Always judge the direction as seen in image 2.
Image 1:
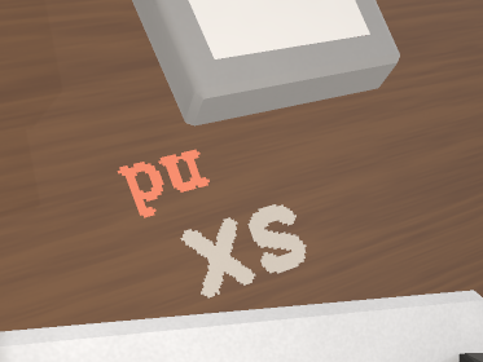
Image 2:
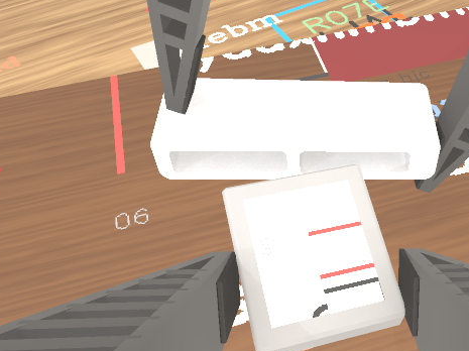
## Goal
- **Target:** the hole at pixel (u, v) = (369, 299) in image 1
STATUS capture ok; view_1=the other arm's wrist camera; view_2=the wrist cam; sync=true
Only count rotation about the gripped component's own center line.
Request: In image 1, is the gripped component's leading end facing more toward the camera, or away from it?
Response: toward

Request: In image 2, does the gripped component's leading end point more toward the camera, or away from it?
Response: away
